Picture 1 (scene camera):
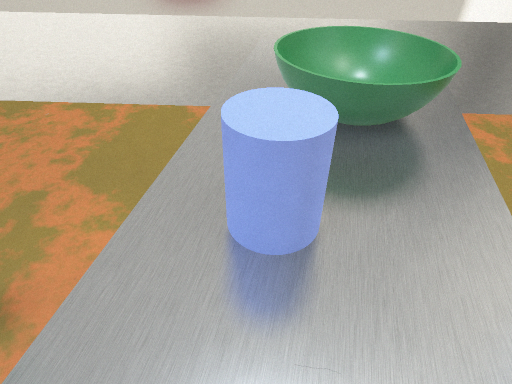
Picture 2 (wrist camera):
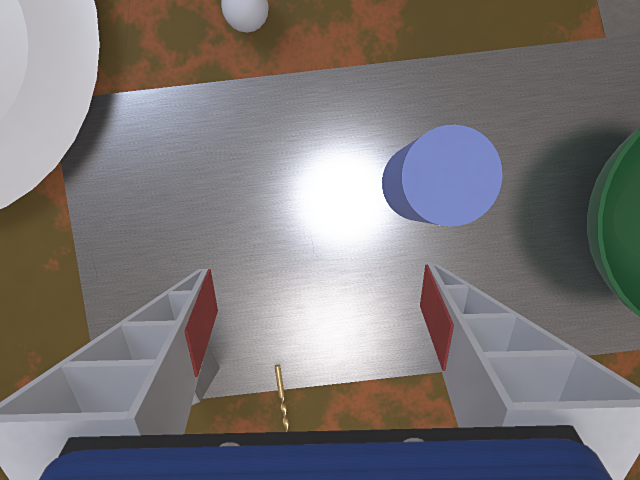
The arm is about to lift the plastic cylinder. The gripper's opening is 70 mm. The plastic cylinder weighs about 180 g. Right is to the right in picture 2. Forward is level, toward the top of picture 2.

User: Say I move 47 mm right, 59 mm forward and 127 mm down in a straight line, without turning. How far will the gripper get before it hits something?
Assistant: About 117 mm
